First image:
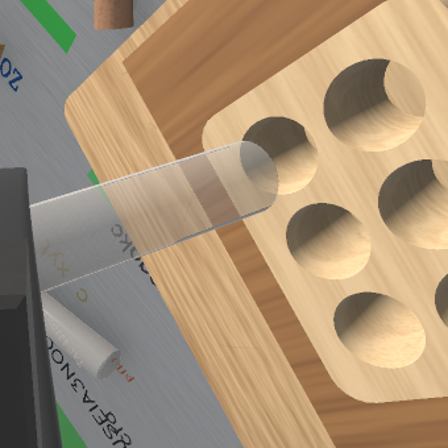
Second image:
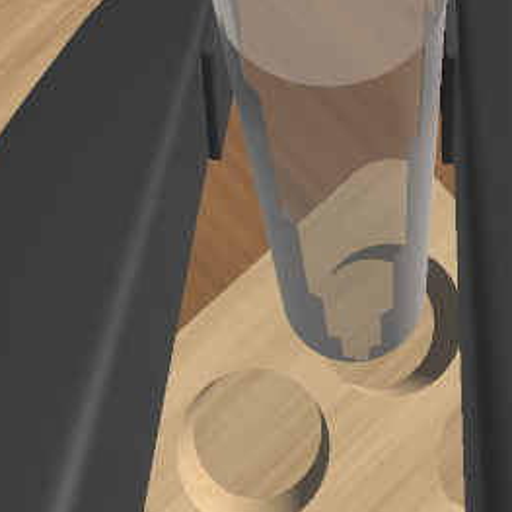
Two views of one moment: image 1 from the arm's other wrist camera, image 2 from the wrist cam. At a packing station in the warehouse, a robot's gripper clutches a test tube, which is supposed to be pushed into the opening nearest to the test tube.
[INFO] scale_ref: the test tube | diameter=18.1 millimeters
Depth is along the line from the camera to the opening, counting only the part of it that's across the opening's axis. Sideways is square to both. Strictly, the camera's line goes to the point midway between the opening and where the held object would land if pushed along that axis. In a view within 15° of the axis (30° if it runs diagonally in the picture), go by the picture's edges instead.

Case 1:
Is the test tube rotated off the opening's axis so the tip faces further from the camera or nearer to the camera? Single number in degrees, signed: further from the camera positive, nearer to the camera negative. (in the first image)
-14.3
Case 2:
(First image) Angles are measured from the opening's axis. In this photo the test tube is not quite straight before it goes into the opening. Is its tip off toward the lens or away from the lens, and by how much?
Toward the lens, 14.3°
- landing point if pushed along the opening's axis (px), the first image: (260, 171)
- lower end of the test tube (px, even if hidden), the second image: (353, 292)
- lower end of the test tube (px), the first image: (251, 176)
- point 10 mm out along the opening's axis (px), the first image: (255, 166)
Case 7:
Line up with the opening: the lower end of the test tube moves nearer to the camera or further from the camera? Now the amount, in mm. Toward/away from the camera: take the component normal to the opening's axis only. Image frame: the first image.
5.7 mm nearer
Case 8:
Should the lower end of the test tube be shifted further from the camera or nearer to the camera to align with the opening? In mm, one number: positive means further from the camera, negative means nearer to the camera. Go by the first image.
-5.7
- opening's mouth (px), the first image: (276, 156)
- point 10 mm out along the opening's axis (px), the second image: (396, 318)
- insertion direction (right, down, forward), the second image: [-0.07, 0.25, 0.96]
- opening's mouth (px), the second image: (389, 319)
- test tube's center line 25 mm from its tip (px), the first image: (169, 203)
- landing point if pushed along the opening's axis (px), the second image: (352, 293)
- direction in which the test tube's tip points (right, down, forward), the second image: [0.00, 0.50, 0.87]
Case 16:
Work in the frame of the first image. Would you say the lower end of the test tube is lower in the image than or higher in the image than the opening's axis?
lower
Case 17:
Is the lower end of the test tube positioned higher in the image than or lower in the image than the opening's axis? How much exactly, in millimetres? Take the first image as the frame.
1.5 mm lower
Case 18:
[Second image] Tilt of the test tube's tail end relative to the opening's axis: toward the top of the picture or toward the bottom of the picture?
up
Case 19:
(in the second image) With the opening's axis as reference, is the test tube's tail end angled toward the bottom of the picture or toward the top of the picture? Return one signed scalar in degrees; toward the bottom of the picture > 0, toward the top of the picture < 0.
-15.2
